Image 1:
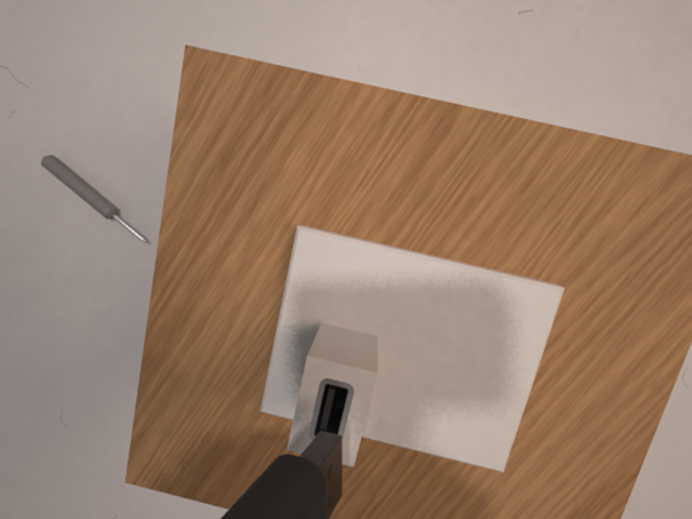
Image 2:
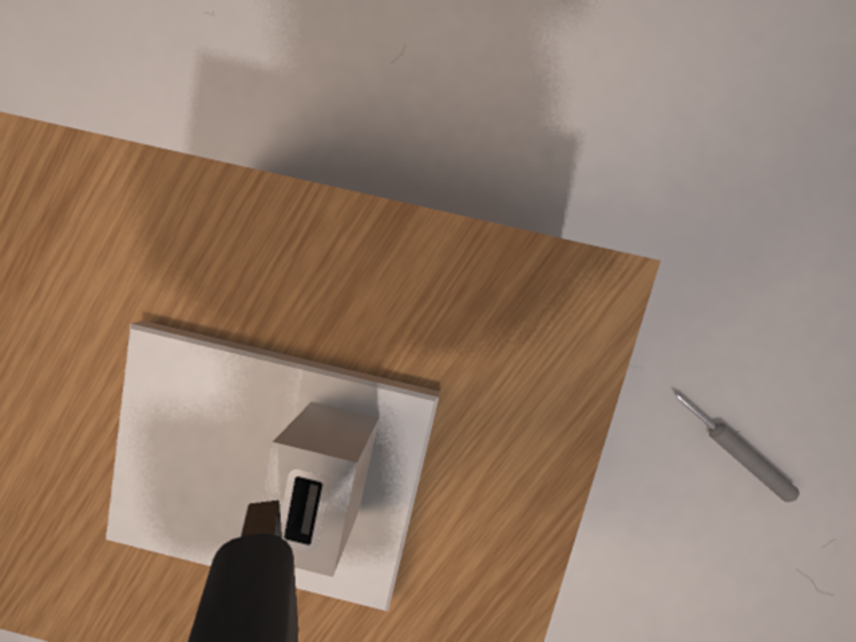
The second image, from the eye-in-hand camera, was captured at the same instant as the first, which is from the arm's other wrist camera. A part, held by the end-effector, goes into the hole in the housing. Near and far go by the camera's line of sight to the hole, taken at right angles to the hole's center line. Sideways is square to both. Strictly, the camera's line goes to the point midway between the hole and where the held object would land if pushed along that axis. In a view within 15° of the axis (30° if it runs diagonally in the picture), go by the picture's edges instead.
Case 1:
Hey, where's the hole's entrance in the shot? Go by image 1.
[331, 412]
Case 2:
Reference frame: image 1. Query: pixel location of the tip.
[331, 462]
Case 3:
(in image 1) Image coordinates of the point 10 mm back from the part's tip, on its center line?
[306, 500]
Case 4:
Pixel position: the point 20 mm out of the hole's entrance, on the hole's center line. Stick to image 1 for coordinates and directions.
[316, 480]
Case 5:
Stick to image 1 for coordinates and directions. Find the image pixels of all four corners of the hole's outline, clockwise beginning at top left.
[325, 382], [349, 388], [336, 441], [313, 435]
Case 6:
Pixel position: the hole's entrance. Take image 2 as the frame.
[303, 510]
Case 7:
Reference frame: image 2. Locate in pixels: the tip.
[266, 536]
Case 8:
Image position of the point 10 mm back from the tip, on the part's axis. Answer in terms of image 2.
[259, 584]
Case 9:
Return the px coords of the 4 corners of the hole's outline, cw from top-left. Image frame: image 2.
[295, 475], [323, 482], [310, 546], [283, 539]
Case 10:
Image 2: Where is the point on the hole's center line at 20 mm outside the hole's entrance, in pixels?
[253, 593]
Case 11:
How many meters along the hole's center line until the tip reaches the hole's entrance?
0.0118 m
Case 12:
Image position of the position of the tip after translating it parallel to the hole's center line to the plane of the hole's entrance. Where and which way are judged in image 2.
[294, 495]
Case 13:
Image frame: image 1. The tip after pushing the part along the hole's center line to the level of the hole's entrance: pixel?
[337, 425]
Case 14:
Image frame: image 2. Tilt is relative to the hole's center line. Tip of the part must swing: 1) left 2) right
2
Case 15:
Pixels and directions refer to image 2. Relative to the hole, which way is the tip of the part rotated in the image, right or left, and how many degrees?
Left, 16.0 degrees
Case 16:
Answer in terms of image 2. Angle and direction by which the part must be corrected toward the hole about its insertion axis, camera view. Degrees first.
12.8° clockwise
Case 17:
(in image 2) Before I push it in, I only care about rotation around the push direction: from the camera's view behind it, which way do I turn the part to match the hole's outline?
Clockwise
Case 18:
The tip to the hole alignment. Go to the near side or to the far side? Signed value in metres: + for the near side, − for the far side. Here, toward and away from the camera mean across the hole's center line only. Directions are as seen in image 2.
-0.0017
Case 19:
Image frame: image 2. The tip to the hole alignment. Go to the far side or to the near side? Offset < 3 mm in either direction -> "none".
none
